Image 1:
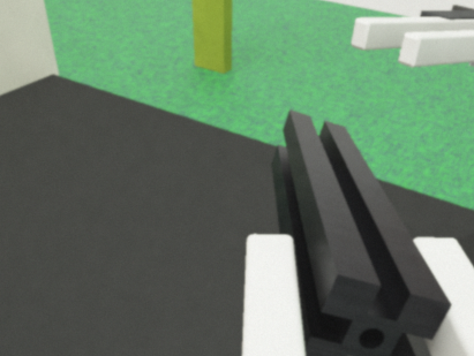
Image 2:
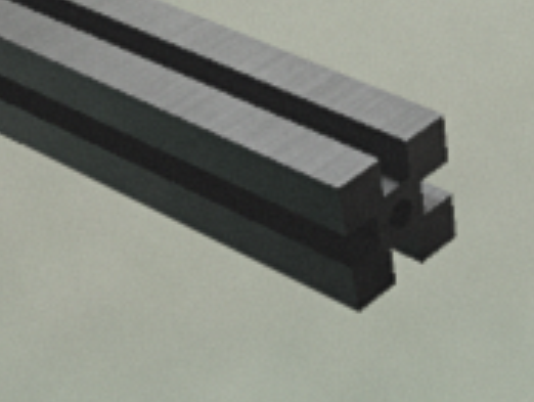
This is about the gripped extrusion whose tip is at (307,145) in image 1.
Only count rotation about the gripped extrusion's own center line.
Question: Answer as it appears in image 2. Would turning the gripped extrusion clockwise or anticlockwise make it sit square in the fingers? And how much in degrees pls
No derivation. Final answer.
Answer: 16° clockwise
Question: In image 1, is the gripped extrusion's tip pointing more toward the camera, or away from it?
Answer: Away
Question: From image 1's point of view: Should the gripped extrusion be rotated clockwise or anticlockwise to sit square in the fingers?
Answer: Anticlockwise
